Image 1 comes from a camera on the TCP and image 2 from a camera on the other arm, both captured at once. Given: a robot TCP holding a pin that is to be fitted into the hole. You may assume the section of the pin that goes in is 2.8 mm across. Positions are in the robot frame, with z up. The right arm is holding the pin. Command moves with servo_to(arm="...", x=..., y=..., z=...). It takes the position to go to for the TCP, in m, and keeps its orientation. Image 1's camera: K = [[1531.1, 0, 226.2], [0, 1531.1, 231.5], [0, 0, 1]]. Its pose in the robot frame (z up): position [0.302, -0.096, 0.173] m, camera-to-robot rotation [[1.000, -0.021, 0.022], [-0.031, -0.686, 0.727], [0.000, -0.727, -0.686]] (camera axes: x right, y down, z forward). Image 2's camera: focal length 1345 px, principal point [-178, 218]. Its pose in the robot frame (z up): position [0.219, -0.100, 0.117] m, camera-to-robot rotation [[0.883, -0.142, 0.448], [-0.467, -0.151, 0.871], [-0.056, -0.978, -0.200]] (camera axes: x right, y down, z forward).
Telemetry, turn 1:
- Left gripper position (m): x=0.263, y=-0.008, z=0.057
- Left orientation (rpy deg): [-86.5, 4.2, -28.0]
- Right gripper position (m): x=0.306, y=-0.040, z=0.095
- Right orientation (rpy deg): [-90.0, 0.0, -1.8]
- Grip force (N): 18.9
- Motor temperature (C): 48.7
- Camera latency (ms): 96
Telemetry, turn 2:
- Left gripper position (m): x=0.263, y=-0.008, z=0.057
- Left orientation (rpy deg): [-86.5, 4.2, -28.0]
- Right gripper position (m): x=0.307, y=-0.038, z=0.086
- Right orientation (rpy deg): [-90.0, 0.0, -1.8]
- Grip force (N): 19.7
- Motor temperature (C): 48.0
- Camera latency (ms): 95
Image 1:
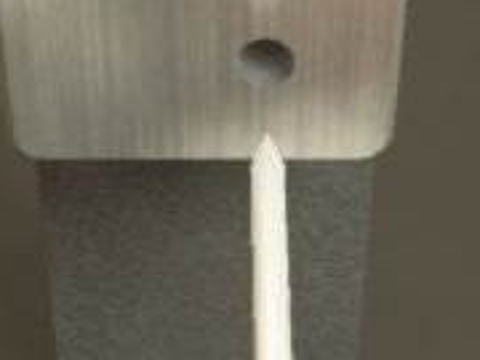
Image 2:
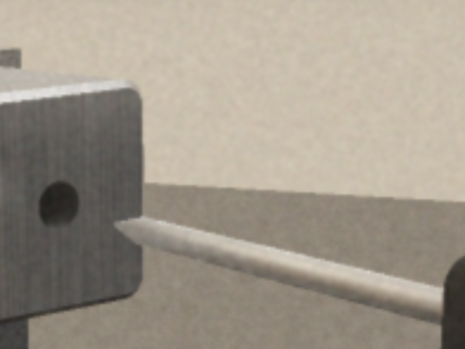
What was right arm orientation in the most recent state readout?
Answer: [-90.0, 0.0, -1.8]
